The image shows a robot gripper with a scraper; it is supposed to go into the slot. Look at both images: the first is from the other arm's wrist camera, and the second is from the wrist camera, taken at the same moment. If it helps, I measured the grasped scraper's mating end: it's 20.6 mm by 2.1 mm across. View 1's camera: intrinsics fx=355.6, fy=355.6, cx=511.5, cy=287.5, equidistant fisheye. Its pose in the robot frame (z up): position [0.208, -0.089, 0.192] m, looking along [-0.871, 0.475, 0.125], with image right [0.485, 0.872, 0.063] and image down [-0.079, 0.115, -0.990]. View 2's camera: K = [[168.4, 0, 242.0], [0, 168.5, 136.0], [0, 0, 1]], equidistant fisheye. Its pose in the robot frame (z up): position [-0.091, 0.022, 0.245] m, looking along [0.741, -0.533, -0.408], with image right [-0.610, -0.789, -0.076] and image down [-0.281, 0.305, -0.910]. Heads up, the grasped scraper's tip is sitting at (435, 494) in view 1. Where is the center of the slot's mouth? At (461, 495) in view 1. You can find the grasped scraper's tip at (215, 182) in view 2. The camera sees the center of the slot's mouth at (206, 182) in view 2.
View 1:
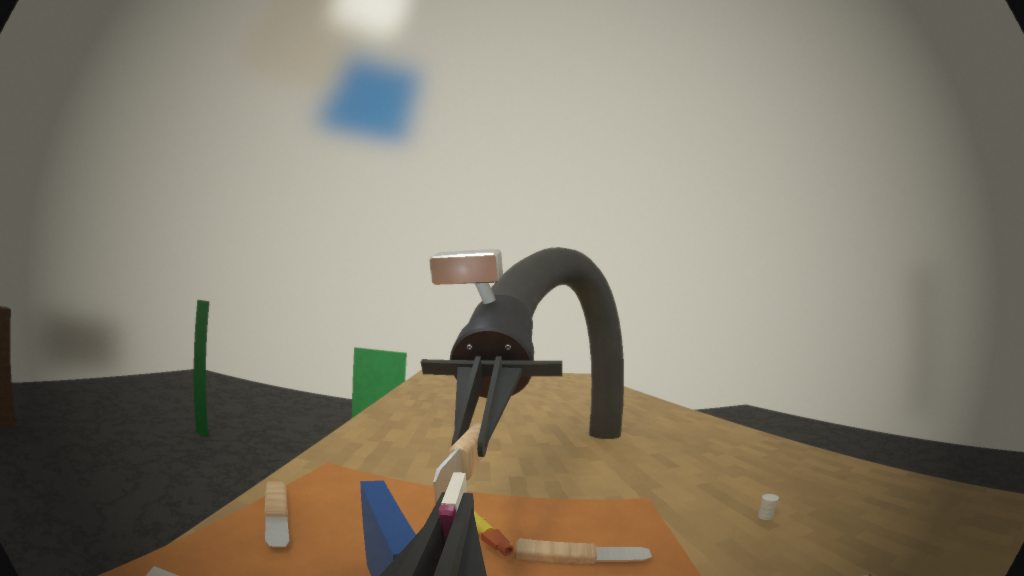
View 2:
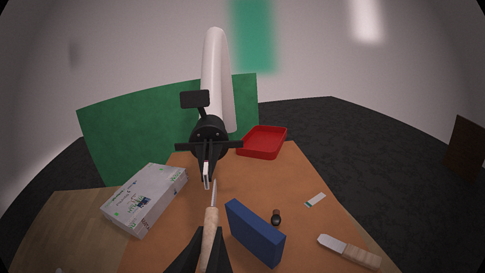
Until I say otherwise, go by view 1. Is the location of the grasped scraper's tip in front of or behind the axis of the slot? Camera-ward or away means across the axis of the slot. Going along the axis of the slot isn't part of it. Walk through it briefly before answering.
View 1: tip at (435, 494), slot at (461, 495)
View 2: tip at (215, 182), slot at (206, 182)
Let g be the gap along the axis, d the offset away from view 1's camera, and s the offset to the right in view 1
s ≈ -11.1 mm
In view 1 it looks -3.3 mm out along the axis: 0.49 g - 0.87 d - 0.06 s = -3.3
In view 2 it looks -0.6 mm out along the axis: 0.6 g + 0.69 d + 0.4 s = -0.6
Solving: g = 0.7 mm, d = 5.0 mm
=> behind

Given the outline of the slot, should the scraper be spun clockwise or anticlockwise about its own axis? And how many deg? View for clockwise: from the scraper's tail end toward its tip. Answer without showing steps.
anticlockwise, 1 degree

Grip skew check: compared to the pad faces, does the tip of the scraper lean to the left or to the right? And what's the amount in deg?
0 degrees

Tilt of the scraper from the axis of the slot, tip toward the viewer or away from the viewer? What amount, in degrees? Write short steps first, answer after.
Tip at (435, 494)
50 mm back along its center line: (460, 462)
If it were straight, that would be at (452, 456)
The difference has a component of 2.9 px away from the viewer
At about 1.49 px/mm, that's 2.9 / 1.49 = 1.9 mm
Its tail end leans asin(1.9 / 50) = 2° that way, so its tip points toward the viewer
=> toward, 2 degrees

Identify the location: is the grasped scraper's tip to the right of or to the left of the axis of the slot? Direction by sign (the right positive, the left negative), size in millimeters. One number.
-11.1

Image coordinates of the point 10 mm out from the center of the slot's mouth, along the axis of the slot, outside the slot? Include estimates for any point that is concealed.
(464, 486)

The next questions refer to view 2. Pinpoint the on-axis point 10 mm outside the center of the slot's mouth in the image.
(205, 187)

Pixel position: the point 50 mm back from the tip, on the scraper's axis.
(212, 214)

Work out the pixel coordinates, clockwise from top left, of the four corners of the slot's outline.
(203, 175), (206, 175), (208, 188), (205, 189)

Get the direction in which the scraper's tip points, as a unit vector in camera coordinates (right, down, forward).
[-0.06, -0.44, 0.90]

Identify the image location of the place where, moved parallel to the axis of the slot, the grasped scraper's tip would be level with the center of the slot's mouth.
(215, 182)

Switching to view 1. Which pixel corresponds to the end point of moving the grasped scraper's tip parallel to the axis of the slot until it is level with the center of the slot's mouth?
(435, 495)
